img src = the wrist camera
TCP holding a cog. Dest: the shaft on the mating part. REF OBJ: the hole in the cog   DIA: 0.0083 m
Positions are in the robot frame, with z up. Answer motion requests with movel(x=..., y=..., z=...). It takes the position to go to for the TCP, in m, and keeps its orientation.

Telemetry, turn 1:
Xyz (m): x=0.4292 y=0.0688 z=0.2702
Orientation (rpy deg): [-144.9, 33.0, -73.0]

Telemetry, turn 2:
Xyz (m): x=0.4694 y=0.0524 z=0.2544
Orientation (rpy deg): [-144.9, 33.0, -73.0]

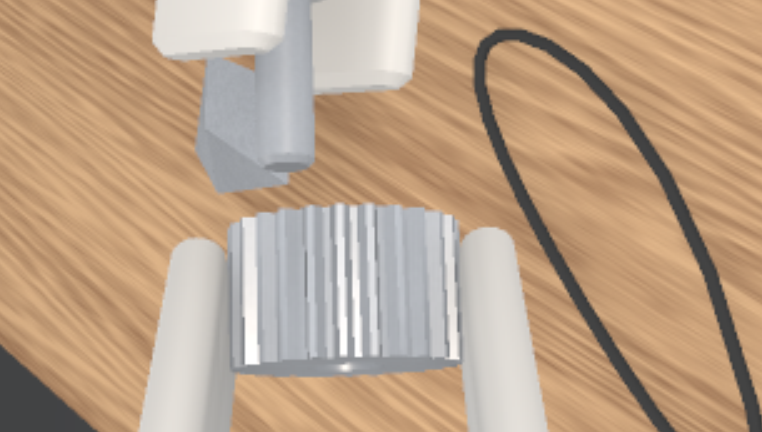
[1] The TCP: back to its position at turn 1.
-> movel(x=0.4292, y=0.0688, z=0.2702)
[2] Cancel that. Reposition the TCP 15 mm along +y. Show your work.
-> Now at x=0.4694 y=0.0524 z=0.2544
Move by x=0.0000 y=0.0150 z=0.0000
x: 0.4694 + 0.0000 = 0.4694
y: 0.0524 + 0.0150 = 0.0674
z: 0.2544 + 0.0000 = 0.2544
Answer: movel(x=0.4694, y=0.0674, z=0.2544)
